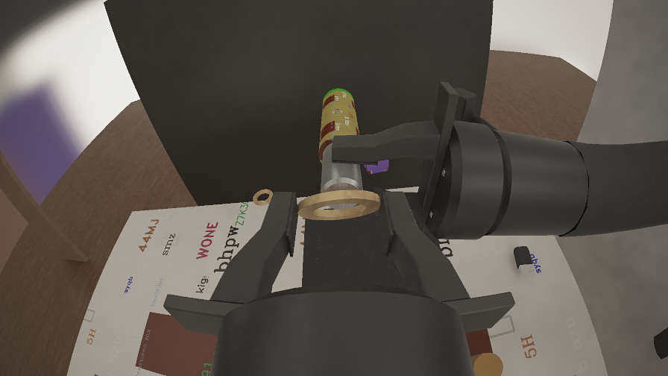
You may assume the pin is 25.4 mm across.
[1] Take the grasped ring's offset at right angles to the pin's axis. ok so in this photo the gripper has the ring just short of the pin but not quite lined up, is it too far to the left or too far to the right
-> too far to the left
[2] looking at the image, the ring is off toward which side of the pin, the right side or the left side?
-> the left side
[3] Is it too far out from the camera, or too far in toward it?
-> Too far in toward the camera, 11.2 mm.
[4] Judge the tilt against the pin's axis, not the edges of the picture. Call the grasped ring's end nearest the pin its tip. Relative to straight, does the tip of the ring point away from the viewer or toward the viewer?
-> toward
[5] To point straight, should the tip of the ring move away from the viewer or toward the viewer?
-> away
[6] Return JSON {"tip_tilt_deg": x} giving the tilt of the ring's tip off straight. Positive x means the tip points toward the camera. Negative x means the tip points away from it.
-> {"tip_tilt_deg": 32}
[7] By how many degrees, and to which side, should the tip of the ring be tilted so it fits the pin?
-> 4° to the right
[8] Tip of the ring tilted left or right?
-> Left
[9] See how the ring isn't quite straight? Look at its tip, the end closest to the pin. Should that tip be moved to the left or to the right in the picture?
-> Right
